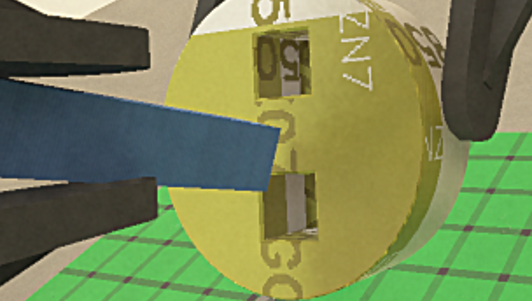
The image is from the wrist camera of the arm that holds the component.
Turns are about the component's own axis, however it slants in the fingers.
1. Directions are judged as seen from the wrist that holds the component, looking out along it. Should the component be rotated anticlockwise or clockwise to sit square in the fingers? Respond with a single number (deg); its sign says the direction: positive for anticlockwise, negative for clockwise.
12.2

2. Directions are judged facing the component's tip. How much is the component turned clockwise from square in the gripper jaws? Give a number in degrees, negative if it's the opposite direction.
-12.2
